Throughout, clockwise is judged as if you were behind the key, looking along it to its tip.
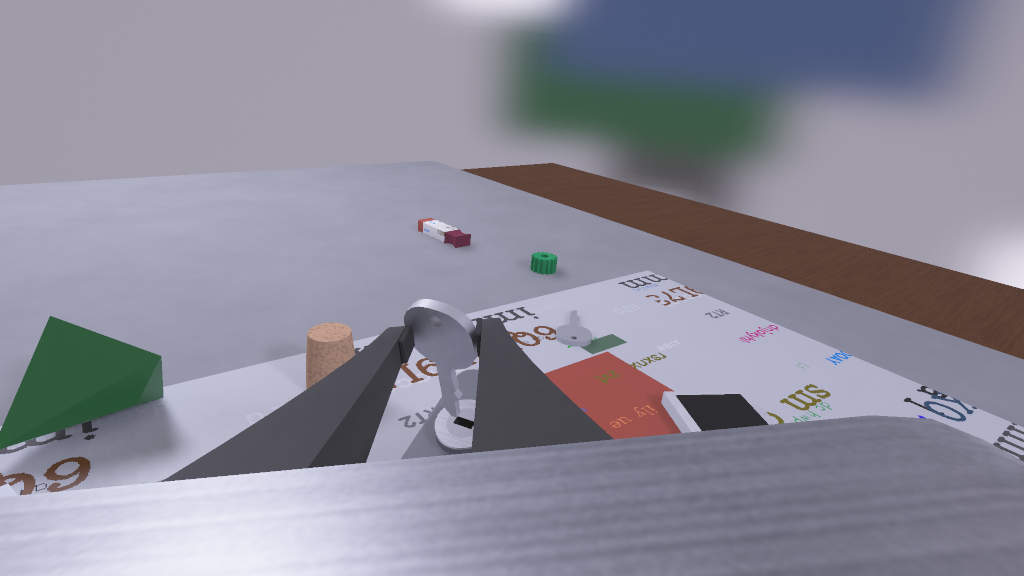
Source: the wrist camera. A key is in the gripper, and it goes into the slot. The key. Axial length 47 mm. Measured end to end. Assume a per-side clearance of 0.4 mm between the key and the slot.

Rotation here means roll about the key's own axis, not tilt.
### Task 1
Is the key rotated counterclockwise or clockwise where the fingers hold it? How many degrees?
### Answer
29° clockwise
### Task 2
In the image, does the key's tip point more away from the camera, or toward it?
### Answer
Away
